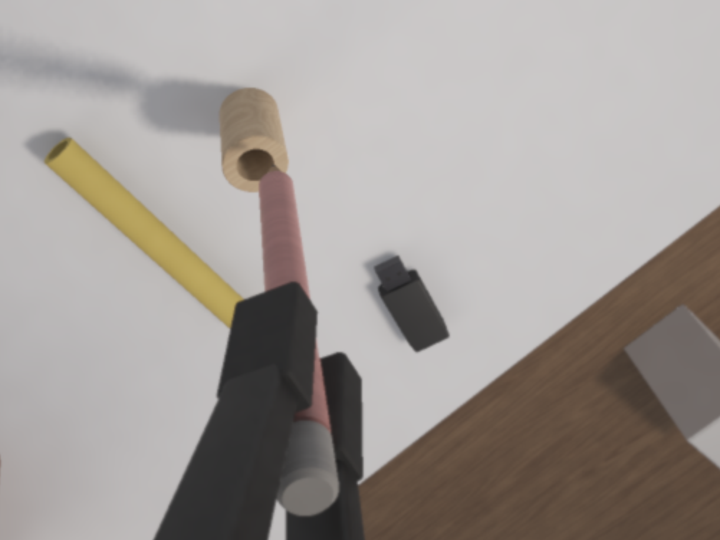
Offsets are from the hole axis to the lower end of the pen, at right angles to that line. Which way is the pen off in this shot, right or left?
It's off to the right.

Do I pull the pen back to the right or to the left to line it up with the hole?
left

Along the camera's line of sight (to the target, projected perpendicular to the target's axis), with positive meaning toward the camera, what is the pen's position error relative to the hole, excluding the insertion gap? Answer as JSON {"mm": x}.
{"mm": 5.1}

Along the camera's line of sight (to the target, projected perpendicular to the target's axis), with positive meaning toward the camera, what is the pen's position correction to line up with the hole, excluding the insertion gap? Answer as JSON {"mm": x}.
{"mm": -5.1}

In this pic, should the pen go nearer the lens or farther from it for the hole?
Farther

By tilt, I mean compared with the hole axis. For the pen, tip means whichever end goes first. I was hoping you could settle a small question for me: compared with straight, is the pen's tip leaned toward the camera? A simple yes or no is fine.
No

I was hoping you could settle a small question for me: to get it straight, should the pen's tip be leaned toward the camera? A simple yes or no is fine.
Yes

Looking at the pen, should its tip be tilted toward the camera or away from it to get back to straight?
toward

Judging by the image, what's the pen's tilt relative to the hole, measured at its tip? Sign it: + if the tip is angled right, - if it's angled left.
2°
